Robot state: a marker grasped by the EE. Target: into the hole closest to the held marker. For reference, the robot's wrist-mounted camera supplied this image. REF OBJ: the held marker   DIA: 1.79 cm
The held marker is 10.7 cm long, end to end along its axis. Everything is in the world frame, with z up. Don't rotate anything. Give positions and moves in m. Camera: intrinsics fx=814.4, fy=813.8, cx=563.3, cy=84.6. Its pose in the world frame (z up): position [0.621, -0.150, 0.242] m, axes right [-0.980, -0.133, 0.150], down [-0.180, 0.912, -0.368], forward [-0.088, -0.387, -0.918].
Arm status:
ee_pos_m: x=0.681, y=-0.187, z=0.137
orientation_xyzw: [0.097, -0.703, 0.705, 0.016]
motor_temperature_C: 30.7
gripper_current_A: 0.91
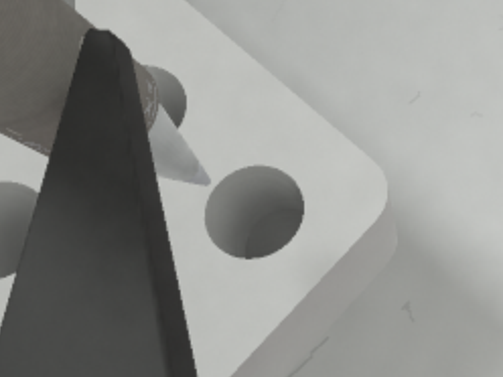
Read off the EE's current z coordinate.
0.137
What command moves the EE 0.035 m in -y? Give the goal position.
x=0.681, y=-0.222, z=0.137
